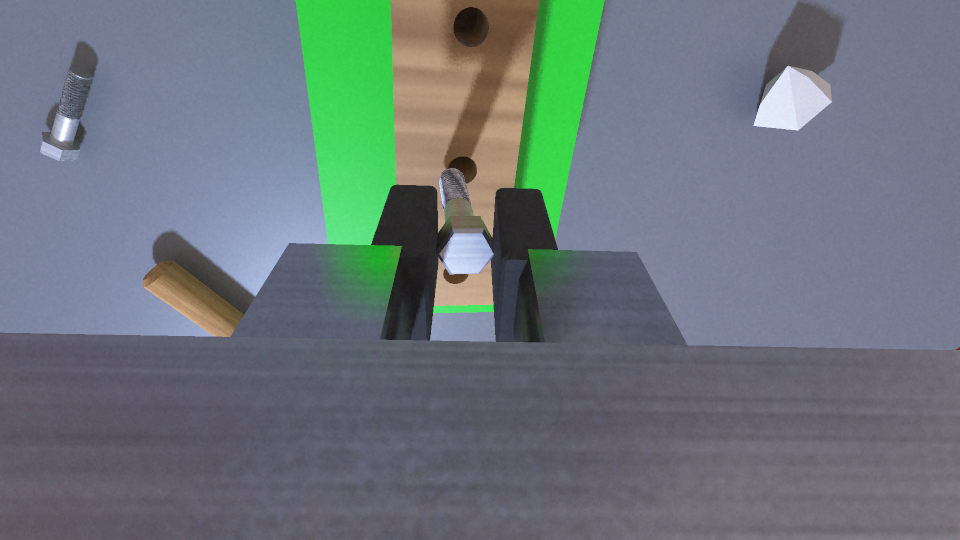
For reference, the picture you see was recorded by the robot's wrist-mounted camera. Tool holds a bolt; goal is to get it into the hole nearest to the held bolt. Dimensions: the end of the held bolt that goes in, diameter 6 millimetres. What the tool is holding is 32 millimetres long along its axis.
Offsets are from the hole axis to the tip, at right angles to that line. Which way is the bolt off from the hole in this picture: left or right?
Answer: left
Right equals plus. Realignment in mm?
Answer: 2.9 mm
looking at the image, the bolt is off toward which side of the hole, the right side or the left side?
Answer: the left side
